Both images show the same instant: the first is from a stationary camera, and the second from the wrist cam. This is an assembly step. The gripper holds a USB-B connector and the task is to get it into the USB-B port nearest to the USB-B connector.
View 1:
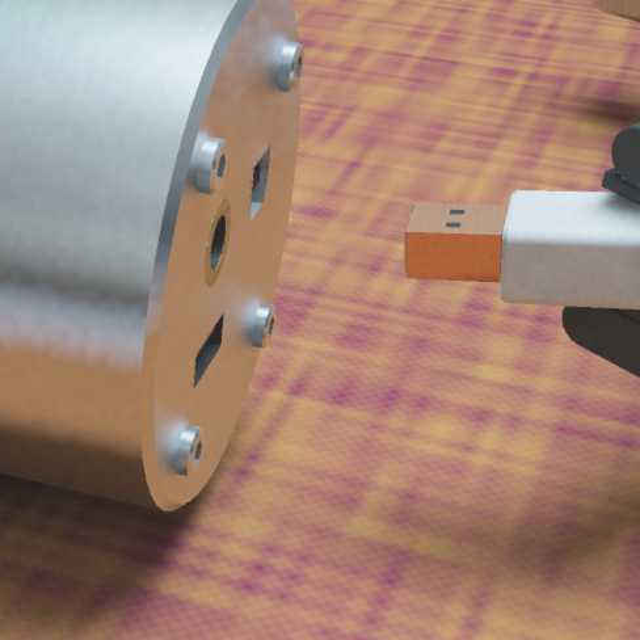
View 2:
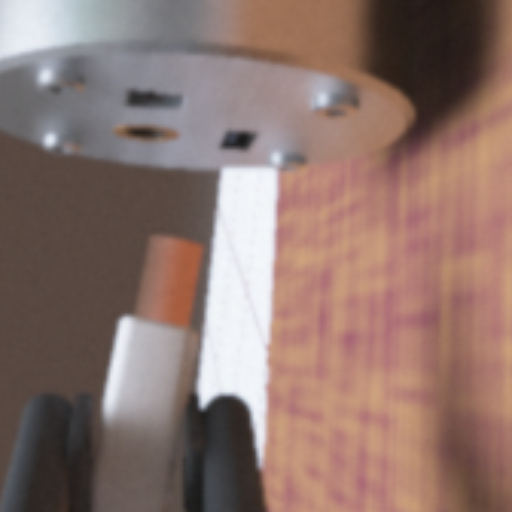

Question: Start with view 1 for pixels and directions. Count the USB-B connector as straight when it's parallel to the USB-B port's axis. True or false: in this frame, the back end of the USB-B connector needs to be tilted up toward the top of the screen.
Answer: False

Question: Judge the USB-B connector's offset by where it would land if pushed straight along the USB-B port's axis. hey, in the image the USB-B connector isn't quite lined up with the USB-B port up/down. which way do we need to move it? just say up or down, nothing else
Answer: up

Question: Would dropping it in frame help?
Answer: No
